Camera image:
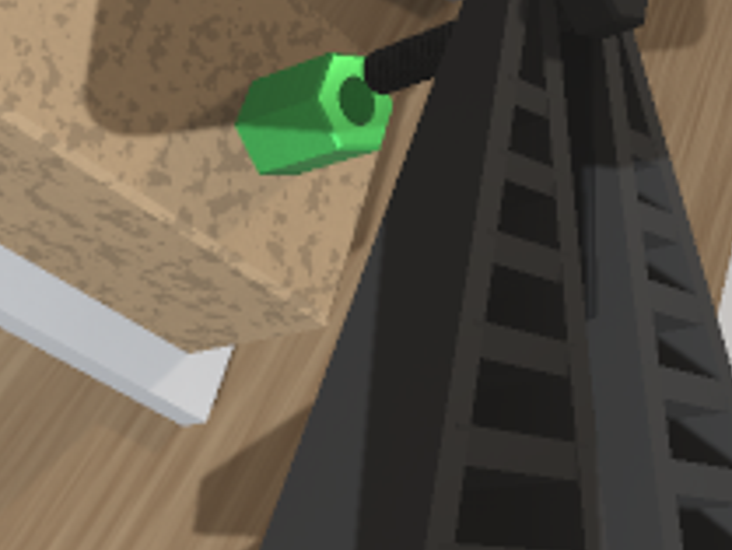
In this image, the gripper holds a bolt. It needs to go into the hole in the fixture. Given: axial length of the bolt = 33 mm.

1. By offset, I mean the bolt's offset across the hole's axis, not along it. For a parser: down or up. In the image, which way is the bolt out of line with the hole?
up
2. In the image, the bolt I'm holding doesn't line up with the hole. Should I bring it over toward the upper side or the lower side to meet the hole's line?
lower
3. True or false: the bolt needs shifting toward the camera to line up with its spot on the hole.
False
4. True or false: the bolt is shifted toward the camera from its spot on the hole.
True
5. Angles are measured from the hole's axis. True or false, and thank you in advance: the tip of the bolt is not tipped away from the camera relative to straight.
False
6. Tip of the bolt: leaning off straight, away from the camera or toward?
Away
